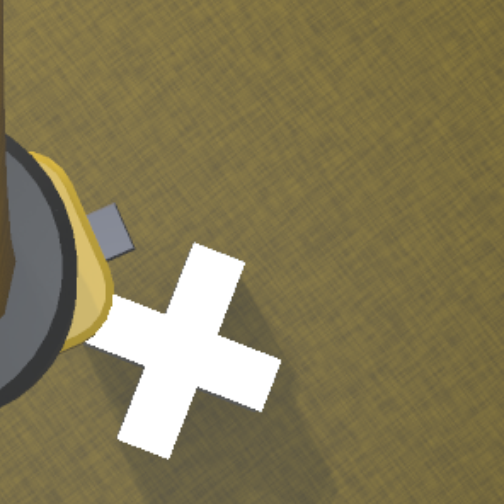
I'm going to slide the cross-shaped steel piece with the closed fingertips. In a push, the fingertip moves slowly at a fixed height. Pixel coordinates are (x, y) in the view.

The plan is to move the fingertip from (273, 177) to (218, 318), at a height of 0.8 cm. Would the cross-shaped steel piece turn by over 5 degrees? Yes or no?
Yes
